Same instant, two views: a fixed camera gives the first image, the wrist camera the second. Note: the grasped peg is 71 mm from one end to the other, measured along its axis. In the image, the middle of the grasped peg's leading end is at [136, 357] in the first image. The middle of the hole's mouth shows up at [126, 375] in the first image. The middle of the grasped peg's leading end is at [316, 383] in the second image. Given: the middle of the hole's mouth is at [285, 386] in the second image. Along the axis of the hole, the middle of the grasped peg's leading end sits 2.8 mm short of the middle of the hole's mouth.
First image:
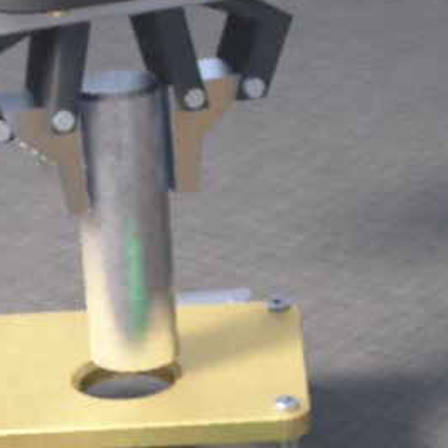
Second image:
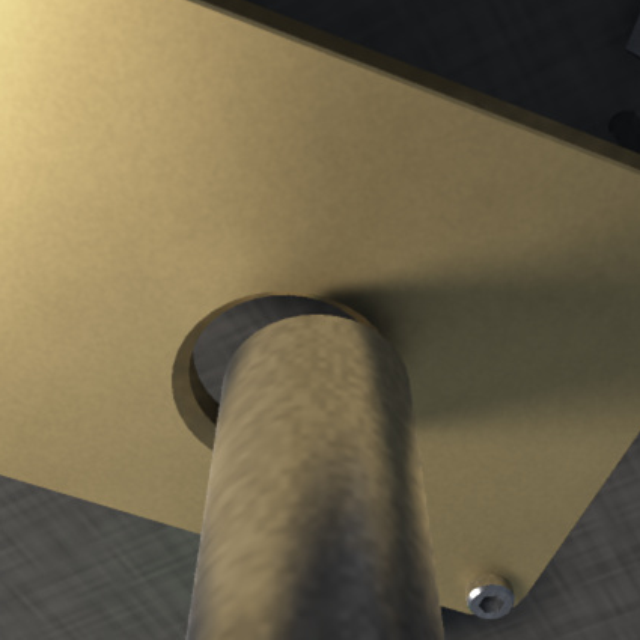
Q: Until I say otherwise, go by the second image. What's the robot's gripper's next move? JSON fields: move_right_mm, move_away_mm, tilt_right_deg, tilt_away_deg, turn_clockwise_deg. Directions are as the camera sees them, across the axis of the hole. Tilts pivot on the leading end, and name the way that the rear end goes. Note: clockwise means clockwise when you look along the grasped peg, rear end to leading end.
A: {"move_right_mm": -3.8, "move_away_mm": 3.0, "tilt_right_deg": 0, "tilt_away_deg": 0, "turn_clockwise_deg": 0}

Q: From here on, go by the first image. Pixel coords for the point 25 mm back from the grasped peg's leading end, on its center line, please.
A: [128, 264]

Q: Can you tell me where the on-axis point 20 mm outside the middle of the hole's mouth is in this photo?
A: [120, 301]

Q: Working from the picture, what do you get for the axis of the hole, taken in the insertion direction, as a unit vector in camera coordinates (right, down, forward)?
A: [0.06, 0.91, 0.42]

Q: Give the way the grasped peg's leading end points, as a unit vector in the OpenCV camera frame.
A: [0.06, 0.91, 0.42]

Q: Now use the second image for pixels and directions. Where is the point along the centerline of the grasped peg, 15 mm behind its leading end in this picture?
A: [316, 485]

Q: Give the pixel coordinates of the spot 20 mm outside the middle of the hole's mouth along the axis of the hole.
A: [278, 524]

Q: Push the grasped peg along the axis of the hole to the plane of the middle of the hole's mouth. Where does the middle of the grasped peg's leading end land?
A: [316, 367]

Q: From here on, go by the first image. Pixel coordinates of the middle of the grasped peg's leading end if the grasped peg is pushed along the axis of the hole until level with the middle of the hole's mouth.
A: [137, 367]

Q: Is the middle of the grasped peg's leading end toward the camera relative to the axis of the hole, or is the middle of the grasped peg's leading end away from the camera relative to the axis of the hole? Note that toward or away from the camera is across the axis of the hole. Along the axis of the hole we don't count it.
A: away

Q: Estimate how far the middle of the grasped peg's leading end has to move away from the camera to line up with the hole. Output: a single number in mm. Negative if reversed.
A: -3.9

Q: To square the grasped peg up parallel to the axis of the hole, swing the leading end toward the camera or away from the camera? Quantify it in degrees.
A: 0°
